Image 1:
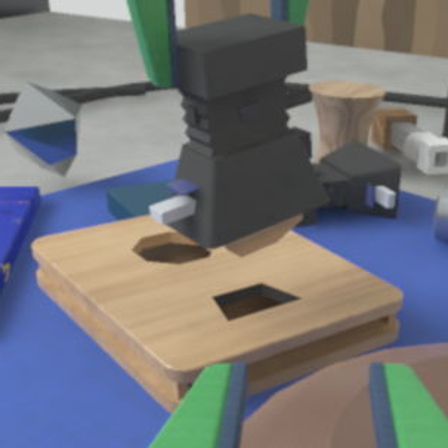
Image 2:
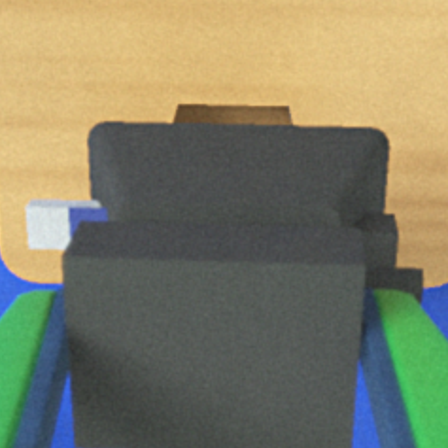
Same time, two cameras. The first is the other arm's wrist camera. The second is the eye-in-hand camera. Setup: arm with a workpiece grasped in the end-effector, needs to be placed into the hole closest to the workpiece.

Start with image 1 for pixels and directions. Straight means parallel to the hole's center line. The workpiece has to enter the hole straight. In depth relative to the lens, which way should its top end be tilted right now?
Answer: Away from the lens
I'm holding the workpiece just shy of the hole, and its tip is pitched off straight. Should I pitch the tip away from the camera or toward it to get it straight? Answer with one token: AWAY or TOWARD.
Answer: TOWARD
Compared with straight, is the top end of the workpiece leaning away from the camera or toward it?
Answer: Toward
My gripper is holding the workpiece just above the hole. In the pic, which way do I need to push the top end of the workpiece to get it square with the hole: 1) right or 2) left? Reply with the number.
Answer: 1
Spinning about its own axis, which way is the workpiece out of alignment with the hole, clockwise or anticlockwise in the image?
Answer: It's out anticlockwise.
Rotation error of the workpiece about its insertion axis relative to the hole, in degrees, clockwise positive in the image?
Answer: -2.0
